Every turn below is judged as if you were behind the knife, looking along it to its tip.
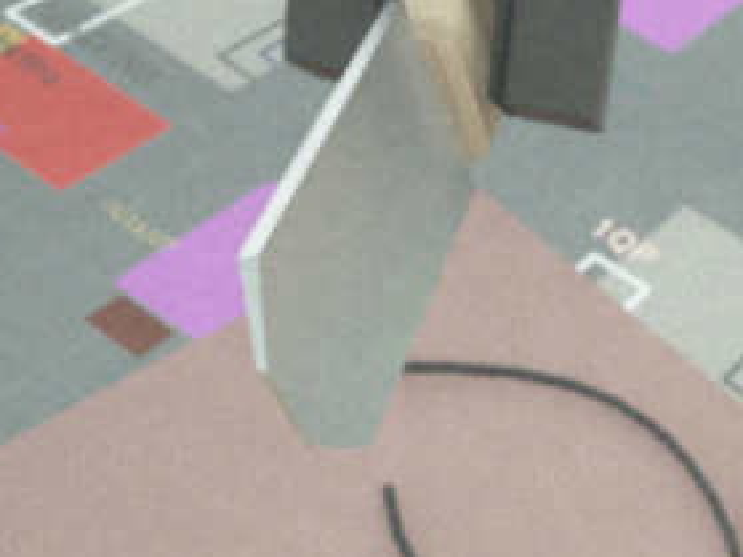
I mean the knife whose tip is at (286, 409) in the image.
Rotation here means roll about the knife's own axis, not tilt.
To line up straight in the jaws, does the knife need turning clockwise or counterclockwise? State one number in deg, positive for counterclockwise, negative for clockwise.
+19
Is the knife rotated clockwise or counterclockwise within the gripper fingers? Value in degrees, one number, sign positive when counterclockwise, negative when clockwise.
-19
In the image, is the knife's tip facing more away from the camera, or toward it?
Toward
